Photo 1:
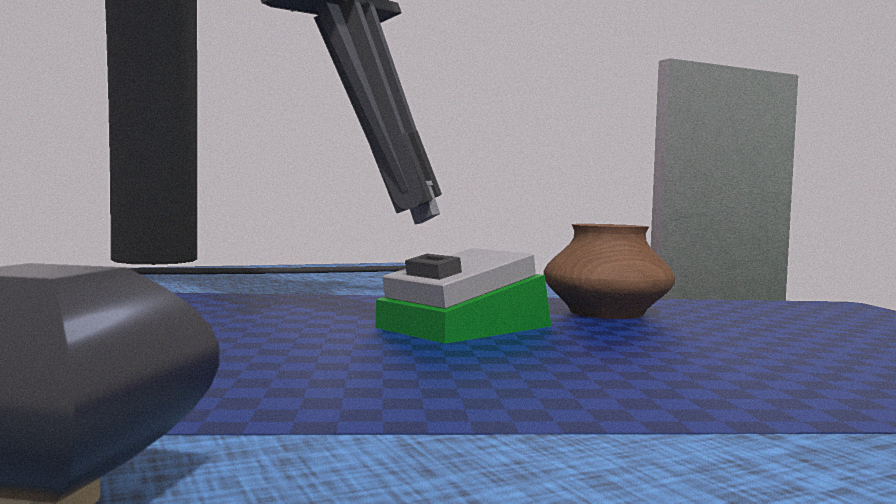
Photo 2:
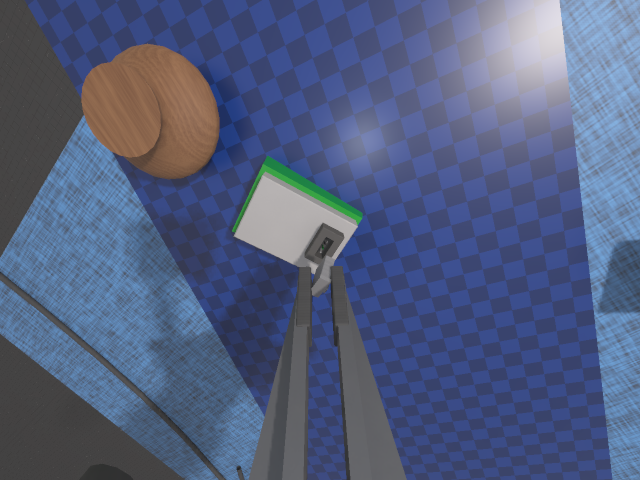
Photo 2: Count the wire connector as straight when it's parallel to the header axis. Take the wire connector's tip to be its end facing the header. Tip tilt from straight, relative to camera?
16.8° toward the camera.
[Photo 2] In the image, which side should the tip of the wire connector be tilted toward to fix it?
Left
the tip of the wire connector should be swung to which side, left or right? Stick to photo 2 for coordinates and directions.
left
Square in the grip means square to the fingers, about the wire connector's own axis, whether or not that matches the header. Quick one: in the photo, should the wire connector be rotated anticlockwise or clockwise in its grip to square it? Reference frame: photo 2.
It should be rotated anticlockwise in its grip.
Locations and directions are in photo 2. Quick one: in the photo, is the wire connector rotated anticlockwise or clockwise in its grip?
It's rotated clockwise in its grip.
